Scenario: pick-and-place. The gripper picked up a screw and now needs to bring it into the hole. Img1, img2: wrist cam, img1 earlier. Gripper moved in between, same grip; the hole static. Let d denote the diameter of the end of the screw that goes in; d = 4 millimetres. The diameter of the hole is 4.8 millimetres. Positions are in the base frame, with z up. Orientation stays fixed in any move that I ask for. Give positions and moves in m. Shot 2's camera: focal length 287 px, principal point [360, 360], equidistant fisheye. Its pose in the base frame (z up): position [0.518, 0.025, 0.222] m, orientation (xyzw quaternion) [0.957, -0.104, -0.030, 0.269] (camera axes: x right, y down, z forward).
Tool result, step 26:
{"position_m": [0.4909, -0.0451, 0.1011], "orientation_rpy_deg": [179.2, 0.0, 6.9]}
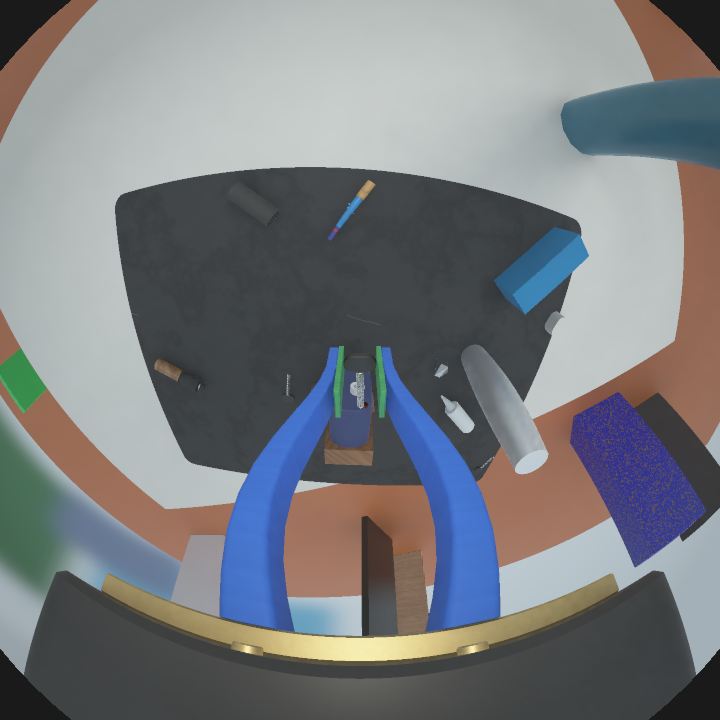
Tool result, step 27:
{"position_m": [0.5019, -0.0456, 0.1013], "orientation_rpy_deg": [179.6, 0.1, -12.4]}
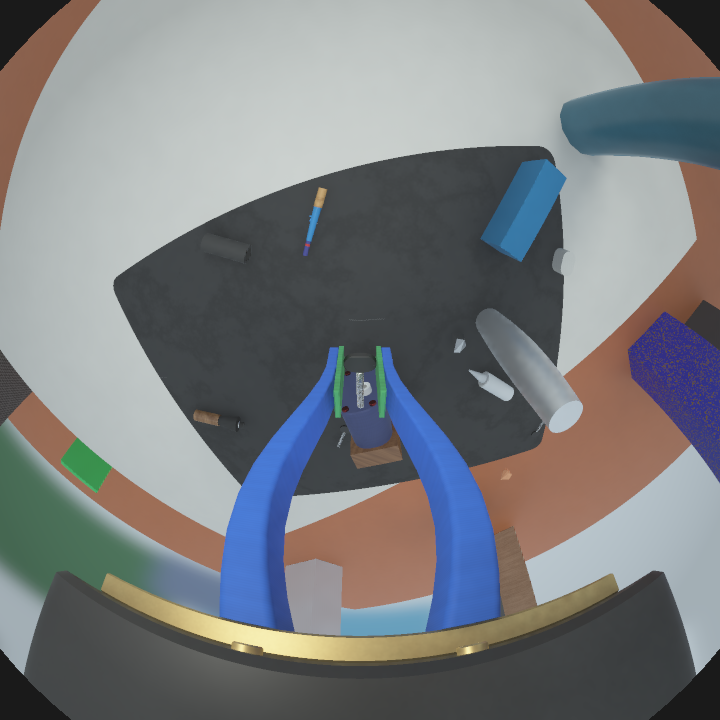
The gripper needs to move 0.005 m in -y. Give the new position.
[0.5019, -0.0506, 0.1013]

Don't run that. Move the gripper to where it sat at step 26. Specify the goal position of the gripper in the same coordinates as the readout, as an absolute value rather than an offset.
[0.4909, -0.0451, 0.1011]
